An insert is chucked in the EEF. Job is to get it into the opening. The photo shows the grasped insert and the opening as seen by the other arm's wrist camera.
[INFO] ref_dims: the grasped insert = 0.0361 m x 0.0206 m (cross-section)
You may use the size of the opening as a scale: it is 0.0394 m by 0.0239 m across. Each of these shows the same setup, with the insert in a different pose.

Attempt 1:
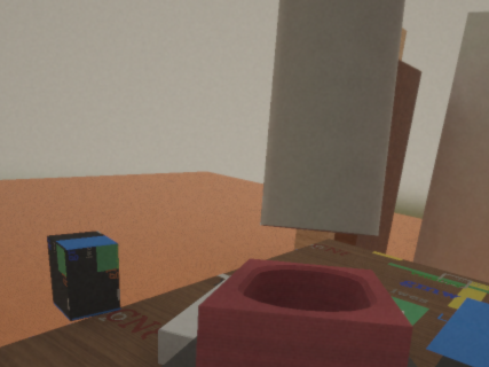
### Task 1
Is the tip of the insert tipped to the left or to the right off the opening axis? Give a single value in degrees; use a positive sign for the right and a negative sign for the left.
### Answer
0

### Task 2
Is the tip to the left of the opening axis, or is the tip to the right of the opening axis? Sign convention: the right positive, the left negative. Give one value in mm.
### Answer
0.0

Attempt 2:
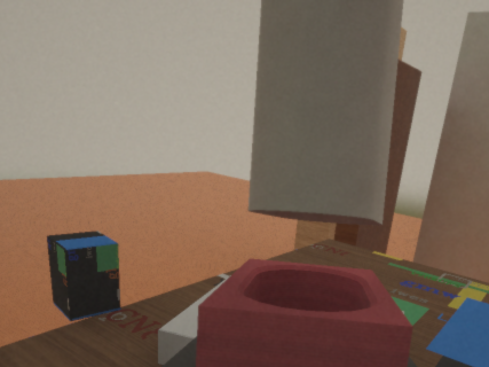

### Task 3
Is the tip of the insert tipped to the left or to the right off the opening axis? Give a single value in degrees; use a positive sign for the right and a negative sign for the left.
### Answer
1

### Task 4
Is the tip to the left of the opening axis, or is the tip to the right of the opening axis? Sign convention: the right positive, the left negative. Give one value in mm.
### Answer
1.3

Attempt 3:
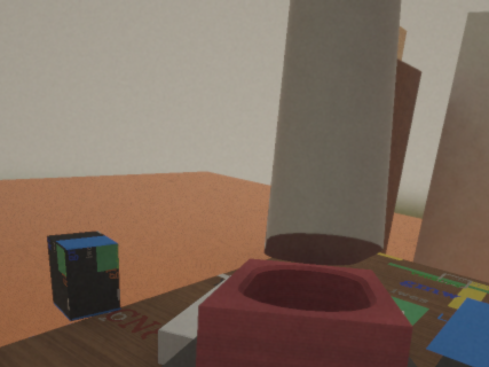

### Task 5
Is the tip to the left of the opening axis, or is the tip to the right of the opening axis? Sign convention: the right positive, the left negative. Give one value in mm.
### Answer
1.2

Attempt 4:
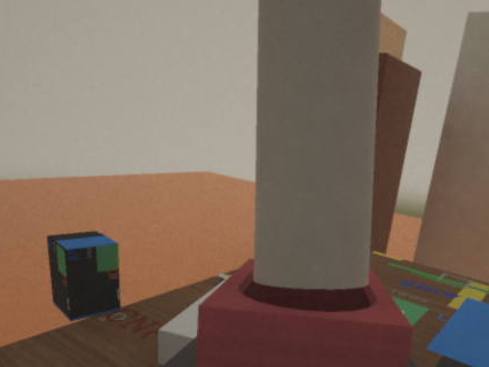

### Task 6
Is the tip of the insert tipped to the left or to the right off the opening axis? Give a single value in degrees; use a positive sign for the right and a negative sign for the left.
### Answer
4

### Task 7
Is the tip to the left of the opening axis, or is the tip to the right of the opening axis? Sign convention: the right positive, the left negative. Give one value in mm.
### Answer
0.1
